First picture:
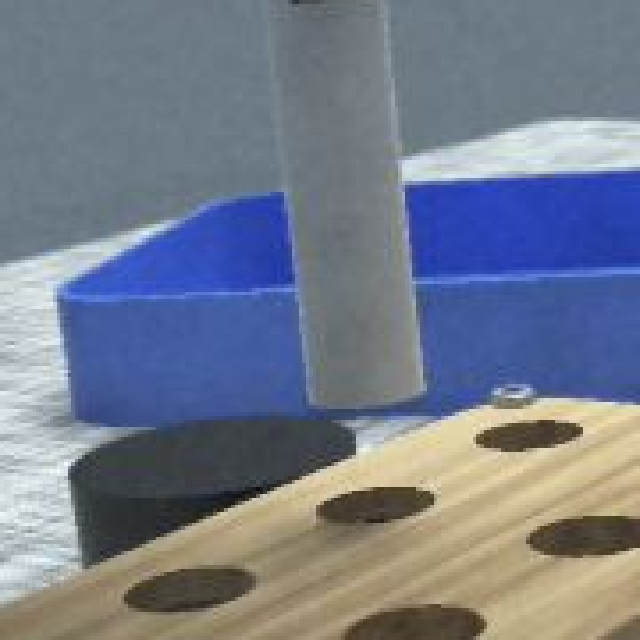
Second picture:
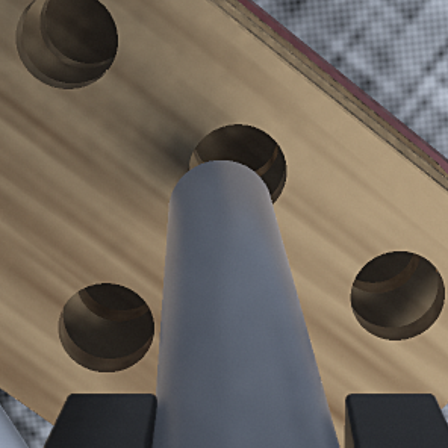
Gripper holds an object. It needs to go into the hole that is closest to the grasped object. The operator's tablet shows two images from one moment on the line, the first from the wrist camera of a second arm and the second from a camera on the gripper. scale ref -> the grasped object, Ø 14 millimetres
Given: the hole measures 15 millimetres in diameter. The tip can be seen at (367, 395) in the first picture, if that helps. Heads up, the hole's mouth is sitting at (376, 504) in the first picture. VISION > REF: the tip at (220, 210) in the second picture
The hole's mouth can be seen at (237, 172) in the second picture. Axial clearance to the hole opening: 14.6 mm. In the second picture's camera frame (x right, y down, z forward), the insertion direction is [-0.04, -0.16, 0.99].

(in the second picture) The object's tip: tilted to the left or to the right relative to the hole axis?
Left
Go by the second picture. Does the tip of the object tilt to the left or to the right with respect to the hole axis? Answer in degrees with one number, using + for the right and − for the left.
-2
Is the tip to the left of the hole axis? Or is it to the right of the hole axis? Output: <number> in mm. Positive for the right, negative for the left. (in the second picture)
-2.6
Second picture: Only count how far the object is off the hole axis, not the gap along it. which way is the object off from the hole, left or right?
left
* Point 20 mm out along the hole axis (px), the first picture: (358, 348)
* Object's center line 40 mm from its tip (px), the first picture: (330, 60)
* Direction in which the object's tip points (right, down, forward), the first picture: [0.09, 0.97, 0.24]
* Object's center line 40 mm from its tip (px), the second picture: (237, 373)
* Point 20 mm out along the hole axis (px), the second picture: (240, 220)
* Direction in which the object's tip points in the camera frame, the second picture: [-0.07, -0.16, 0.98]
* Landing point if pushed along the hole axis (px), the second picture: (220, 175)
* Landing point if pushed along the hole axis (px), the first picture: (380, 510)
